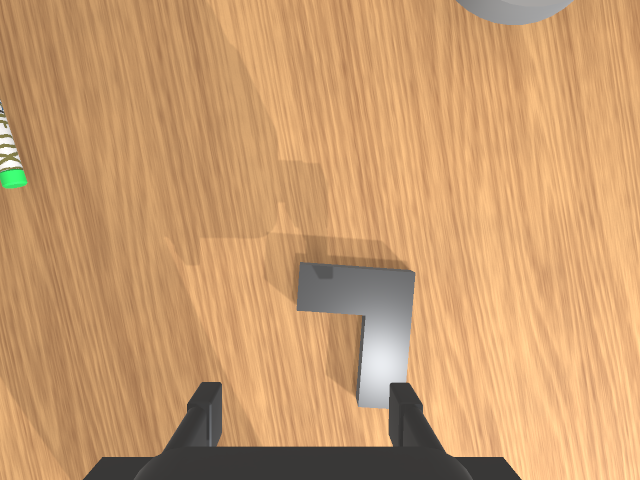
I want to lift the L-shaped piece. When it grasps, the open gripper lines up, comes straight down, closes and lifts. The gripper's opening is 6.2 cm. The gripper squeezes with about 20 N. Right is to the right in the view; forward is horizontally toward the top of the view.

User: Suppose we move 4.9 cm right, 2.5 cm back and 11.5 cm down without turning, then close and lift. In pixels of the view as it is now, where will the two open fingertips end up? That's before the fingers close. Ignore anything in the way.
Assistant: (334, 367) and (430, 368)

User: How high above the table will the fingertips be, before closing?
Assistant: 0.7 cm

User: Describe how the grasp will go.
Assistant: It's held firmly, and lifts cleanly.
